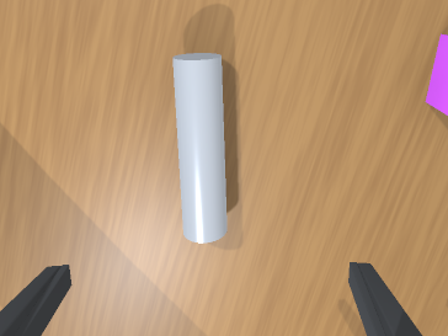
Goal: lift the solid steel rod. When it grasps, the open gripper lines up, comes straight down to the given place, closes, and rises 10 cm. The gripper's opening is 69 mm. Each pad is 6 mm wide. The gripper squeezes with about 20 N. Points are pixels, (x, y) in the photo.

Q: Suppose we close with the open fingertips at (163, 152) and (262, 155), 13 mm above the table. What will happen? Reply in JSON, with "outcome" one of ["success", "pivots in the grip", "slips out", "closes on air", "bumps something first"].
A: {"outcome": "success"}
